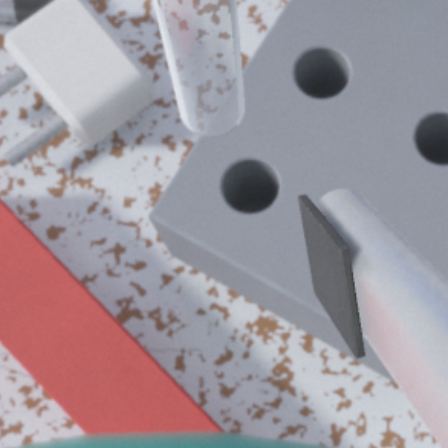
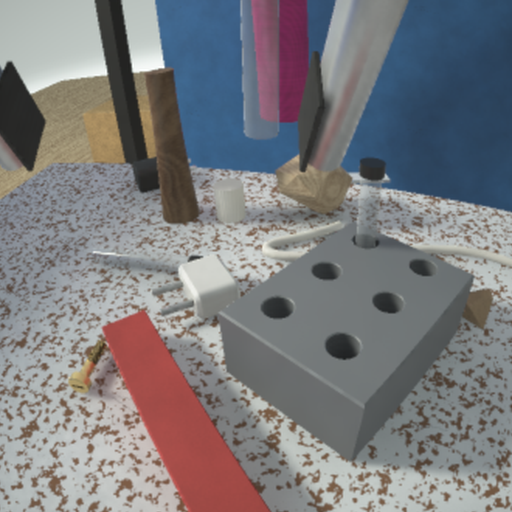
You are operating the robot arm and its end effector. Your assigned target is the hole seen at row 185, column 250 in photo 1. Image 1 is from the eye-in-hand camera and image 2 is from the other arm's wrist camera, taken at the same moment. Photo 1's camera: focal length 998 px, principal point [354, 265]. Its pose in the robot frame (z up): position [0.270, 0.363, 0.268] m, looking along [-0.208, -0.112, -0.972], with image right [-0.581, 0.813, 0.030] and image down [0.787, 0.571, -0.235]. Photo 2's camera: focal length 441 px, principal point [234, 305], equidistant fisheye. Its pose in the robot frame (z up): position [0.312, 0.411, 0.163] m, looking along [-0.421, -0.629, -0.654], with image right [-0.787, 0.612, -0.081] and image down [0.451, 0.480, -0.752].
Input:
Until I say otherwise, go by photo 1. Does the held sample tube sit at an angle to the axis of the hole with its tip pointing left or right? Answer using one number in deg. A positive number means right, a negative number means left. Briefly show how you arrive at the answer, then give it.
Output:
Tip at [212, 108]
30 mm back along its center line: [198, 18]
If it were straight, that would be at [187, 19]
The difference has a component of 10.9 px right
At about 7.74 px/mm, that's 10.9 / 7.74 = 1.4 mm
Its top leans asin(1.4 / 30) = 3° that way, so its tip points left
So: -3
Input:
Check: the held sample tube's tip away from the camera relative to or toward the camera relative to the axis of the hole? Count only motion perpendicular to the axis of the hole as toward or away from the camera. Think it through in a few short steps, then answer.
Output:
Photo 1: tip at [212, 108], hole at [250, 185]
Photo 2: tip at [261, 134], hole at [278, 306]
Let g be the gap along the axis, d the offset away from photo 1's camera, and s the offset to the right in photo 1
s ≈ -3.5 mm
In photo 1 it looks 13.2 mm out along the axis: 0.32 g + 0.95 d + 0.02 s = 13.2
In photo 2 it looks 51.4 mm out along the axis: 0.75 g + 0.66 d + 0.02 s = 51.4
Solving: g = 80.1 mm, d = -13.0 mm
So: toward
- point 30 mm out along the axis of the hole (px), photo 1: [240, 141]
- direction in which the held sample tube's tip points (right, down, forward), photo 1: [-0.08, 0.24, 0.97]
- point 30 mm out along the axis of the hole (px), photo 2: [276, 247]
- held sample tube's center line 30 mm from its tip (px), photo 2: [260, 35]
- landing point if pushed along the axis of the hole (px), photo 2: [270, 328]
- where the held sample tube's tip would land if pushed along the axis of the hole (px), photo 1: [248, 239]
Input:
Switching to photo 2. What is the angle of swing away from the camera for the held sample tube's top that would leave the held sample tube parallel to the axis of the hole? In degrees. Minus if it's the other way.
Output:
0
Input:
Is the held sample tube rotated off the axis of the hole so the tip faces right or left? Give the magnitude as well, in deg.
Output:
left, 3 deg
